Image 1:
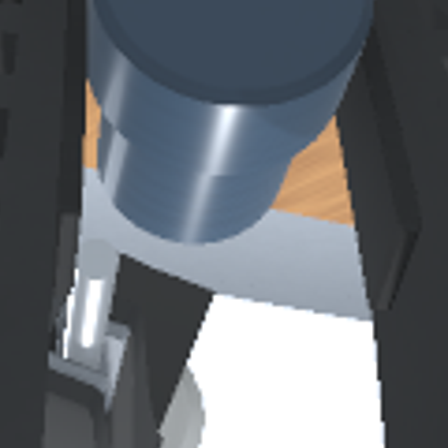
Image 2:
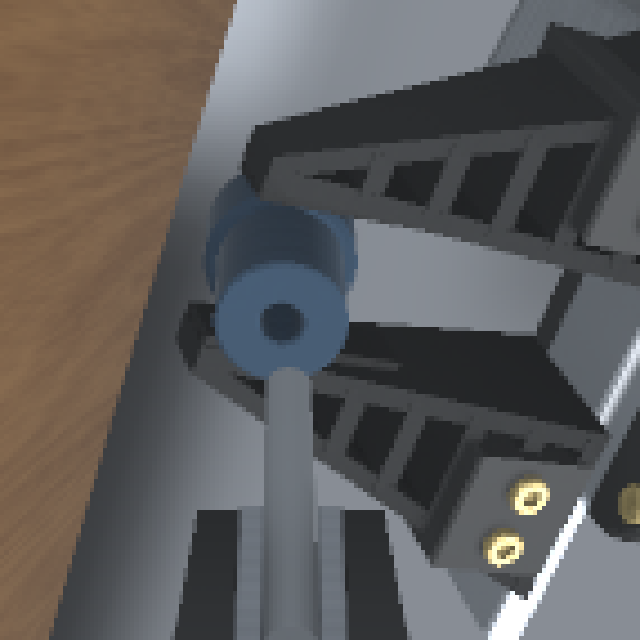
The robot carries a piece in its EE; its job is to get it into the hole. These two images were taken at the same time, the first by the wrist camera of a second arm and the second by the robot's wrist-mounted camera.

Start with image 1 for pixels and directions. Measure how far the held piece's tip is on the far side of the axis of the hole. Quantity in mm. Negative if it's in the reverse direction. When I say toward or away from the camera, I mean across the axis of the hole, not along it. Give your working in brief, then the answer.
Image 1: tip at (96, 259), hole at (190, 159)
Image 2: tip at (288, 387), hole at (280, 323)
Let g be the gap along the axis, d the offset away from image 1's camera, and s the offset to the right in image 1
s ≈ -6.1 mm
In image 1 it looks 11.0 mm out along the axis: 0.47 g - 0.88 d - 0.06 s = 11.0
In image 2 it looks 0.6 mm across the axis (right is positive): -0.98 d - 0.2 s = 0.6
Solving: g = 23.8 mm, d = 0.6 mm
Answer: +0.6
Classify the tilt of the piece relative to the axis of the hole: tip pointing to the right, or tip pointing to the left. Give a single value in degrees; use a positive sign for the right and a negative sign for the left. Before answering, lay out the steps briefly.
Tip at (96, 259)
30 mm back along its center line: (81, 358)
If it were straight, that would be at (81, 358)
The difference has a component of 0.0 px to the right
At about 8.81 px/mm, that's 0.0 / 8.81 = 0.0 mm
Its back end leans asin(0.0 / 30) = 0° that way
Answer: 0
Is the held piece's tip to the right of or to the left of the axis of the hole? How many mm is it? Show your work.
Tip at (96, 259), hole at (190, 159)
Gap along the axis ≈ 23.8 mm
Pushed straight in, it lands at (112, 138)
Its miss has a component of 80.5 px to the left
Scale that way ≈ 13.26 px/mm
Offset = 80.5 / 13.26 = 6.1 mm
Answer: left, 6.1 mm
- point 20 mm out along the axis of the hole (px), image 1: (164, 261)
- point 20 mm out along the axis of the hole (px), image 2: (281, 422)
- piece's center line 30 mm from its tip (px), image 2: (290, 582)
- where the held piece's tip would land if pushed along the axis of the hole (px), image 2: (287, 272)
